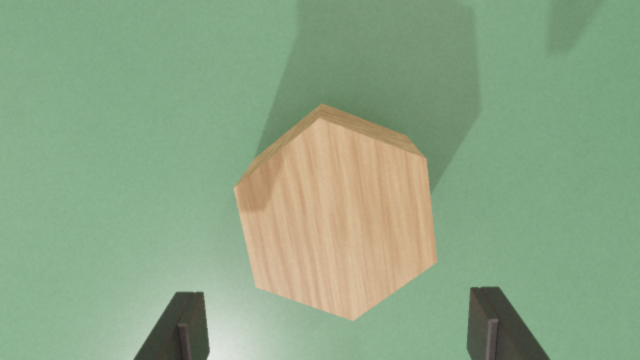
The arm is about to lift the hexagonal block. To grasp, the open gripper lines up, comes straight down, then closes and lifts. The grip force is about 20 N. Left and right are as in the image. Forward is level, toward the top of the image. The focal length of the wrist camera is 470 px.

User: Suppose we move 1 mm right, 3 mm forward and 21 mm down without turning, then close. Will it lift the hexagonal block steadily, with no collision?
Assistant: No.

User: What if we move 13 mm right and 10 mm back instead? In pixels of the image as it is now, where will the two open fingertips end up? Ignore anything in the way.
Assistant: (255, 353) and (511, 350)

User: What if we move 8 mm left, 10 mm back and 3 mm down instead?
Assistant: (183, 347) and (431, 344)

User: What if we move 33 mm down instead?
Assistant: (232, 266) and (439, 263)

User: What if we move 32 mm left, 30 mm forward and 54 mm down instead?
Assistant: (152, 165) and (343, 160)

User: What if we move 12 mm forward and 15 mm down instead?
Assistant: (217, 255) and (456, 251)

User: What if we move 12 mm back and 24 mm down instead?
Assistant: (228, 313) and (443, 310)

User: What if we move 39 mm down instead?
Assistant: (235, 260) and (436, 256)
